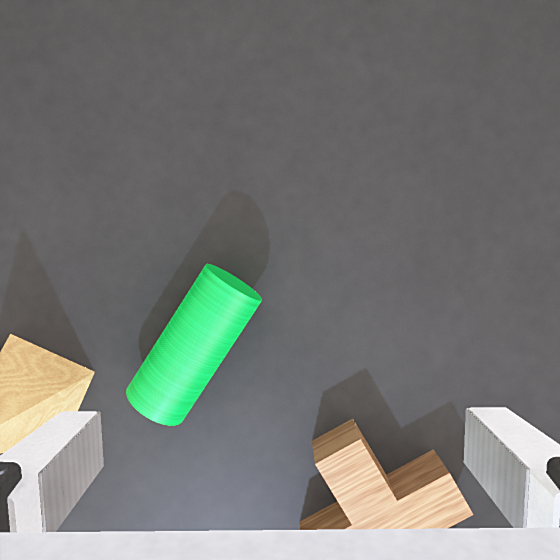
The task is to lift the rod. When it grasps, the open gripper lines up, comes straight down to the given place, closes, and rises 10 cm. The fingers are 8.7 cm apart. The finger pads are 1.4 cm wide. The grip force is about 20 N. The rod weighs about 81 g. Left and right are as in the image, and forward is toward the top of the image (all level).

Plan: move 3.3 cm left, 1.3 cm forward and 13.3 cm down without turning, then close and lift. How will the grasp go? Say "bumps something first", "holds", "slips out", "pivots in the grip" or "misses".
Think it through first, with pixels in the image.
Open fingertips: (135, 296) and (302, 294)
Their height above the table: 3.5 cm
Way in: clear.
The fingers overlap it by 0.2 cm from their tips.
They meet a corner or a slope.
That's too steep for friction to hold.
Answer: slips out
